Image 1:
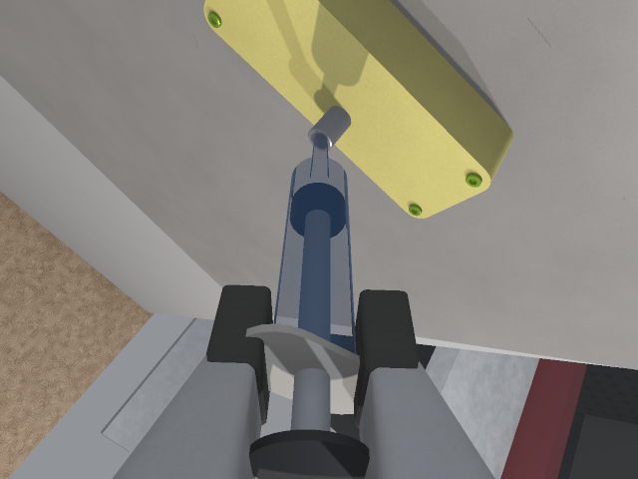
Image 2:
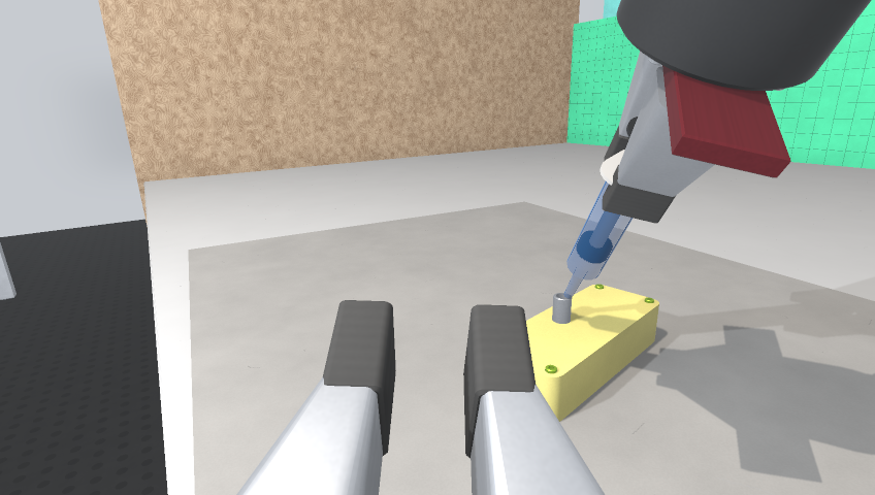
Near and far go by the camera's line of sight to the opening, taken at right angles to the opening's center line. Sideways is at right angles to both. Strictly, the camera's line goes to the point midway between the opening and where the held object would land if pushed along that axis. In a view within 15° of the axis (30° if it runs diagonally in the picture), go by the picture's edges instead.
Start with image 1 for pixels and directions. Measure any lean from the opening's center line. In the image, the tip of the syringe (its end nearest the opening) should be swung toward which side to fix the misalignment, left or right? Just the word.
right
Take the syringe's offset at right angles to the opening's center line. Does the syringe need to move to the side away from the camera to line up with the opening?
Yes
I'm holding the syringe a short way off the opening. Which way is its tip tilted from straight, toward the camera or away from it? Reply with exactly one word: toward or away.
away
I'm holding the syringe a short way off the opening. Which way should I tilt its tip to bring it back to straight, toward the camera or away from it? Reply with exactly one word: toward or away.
toward
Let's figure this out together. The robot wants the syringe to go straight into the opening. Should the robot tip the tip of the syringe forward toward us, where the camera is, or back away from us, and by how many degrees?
Forward toward us, 29 degrees.
